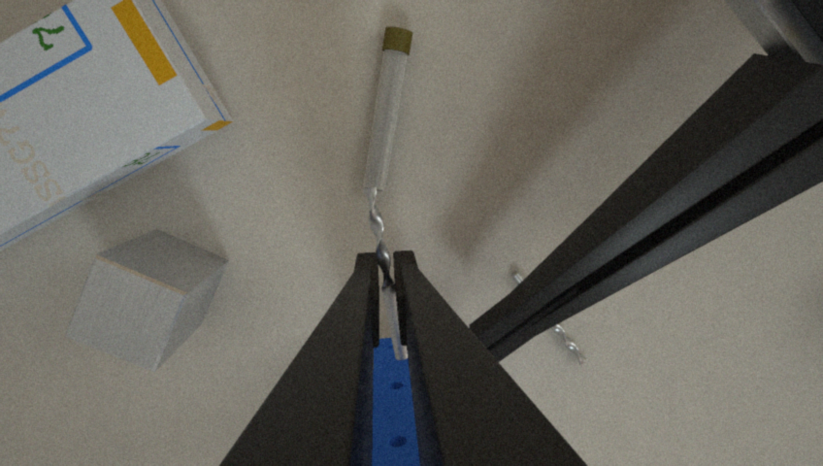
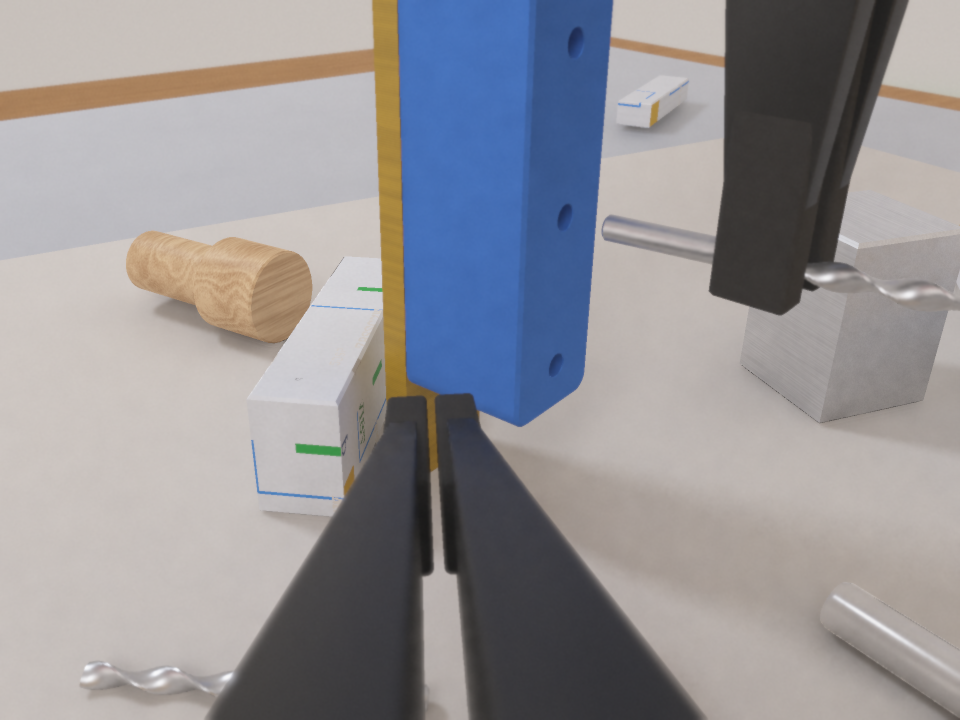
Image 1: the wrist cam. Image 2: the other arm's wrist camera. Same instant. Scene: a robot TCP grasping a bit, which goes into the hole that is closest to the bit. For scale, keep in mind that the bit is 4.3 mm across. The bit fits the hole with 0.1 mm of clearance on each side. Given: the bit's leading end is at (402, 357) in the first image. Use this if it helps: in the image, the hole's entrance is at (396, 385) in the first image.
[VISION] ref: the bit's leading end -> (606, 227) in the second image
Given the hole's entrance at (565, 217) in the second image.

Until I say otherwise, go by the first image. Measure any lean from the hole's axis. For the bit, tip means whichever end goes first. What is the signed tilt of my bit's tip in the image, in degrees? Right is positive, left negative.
5°
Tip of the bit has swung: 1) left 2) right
2
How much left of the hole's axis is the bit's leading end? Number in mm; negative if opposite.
-2.8
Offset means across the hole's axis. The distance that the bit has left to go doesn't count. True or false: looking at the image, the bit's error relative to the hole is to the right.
True
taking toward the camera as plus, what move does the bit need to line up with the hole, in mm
-1.5 mm
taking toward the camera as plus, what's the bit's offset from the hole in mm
+1.5 mm
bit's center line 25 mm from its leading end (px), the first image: (387, 280)
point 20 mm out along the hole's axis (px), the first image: (390, 325)
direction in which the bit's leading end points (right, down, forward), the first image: [0.17, 0.96, 0.20]
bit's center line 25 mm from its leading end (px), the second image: (759, 260)
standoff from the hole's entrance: 9.6 mm
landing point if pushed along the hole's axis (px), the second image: (556, 214)
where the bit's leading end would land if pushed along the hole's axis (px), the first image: (405, 386)
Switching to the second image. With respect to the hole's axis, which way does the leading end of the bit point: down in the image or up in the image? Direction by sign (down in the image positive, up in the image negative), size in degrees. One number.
2
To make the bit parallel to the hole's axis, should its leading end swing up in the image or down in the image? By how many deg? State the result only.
2° up
